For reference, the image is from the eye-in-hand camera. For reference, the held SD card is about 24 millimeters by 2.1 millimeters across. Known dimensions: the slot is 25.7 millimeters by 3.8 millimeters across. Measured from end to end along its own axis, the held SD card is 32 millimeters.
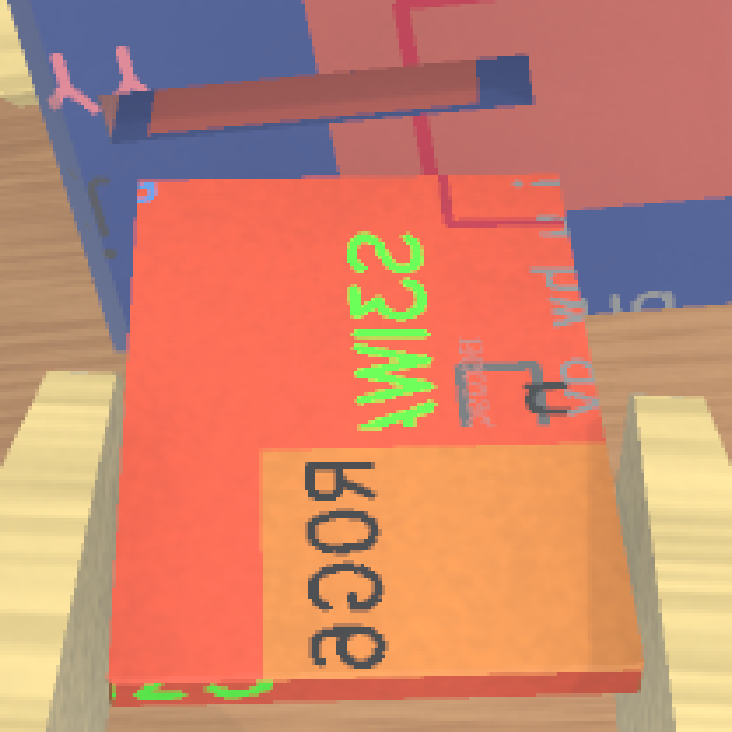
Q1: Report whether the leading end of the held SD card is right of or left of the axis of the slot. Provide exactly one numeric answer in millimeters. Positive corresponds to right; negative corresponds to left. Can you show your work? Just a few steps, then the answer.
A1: Leading end at (348,187), slot at (314,99)
Gap along the axis ≈ 5.5 mm
Pushed straight in, it lands at (352,125)
Its miss has a component of 39.4 px right
Scale that way ≈ 16.83 px/mm
Offset = 39.4 / 16.83 = 2.3 mm
Answer: 2.3
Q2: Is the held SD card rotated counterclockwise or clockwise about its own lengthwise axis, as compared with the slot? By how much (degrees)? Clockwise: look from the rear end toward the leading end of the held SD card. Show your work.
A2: Across its leading end, its midline runs from (139,191) to (556,184)
Matched to the slot, that would run from (143,216) to (556,158)
So it's rolled about 10° clockwise
Answer: 10 degrees clockwise
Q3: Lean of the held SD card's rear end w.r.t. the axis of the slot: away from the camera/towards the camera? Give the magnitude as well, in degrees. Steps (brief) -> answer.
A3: Leading end at (348,187)
30 mm back along its center line: (375,649)
If it were straight, that would be at (323,639)
The difference has a component of 8.7 px away from the camera
At about 13.68 px/mm, that's 8.7 / 13.68 = 0.6 mm
Its rear end leans asin(0.6 / 30) = 1° that way, so its leading end points towards the camera
Answer: 1 degree away
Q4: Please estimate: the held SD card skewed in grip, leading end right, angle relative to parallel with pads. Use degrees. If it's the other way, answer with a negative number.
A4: -5
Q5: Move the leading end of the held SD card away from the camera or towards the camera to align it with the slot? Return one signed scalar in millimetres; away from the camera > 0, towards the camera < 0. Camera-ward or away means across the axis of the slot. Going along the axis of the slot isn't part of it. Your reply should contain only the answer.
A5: -1.8
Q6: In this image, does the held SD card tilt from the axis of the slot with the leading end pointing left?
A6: yes
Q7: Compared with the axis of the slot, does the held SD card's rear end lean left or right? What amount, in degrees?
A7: 5 degrees right
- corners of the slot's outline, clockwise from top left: (95,95), (527,53), (534,104), (109,143)
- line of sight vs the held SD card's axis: 44 degrees
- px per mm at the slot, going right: 16.9
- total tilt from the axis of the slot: 5 degrees
